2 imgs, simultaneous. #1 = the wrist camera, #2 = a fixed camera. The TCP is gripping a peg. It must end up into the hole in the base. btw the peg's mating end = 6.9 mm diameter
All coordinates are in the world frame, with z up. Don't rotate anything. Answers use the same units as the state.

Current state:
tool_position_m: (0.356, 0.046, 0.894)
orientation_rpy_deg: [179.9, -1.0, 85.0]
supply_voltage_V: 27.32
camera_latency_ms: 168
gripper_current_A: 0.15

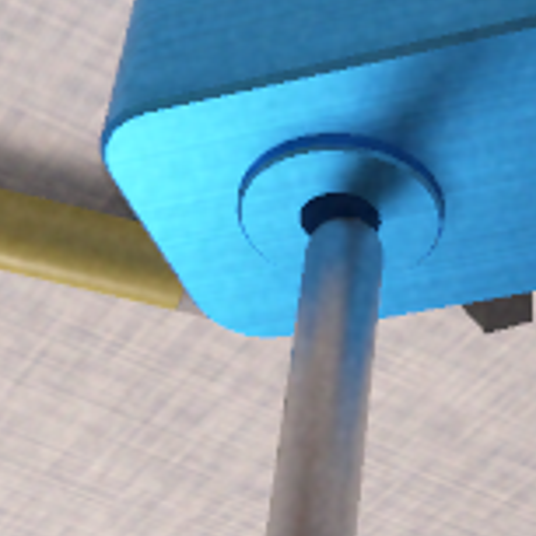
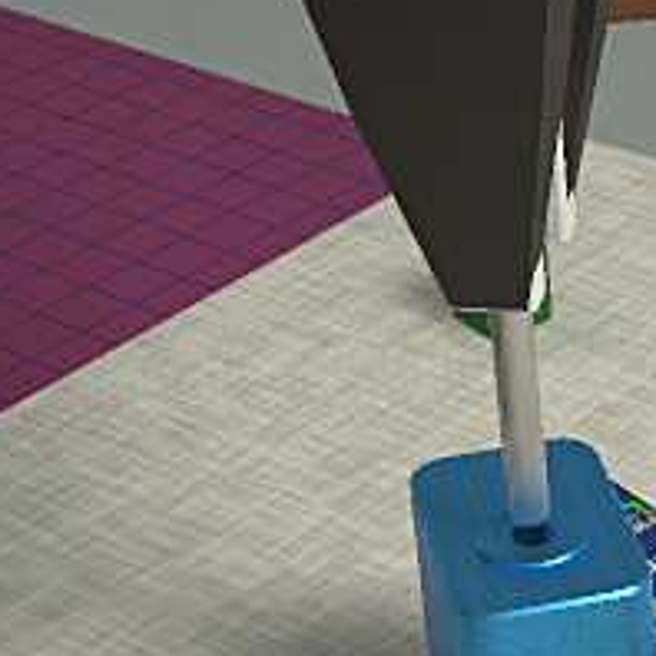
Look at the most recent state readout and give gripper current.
0.15 A

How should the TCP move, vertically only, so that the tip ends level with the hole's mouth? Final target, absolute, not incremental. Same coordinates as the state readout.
(0.356, 0.046, 0.893)

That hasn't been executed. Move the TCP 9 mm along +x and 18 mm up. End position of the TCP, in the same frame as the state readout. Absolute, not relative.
(0.365, 0.046, 0.912)
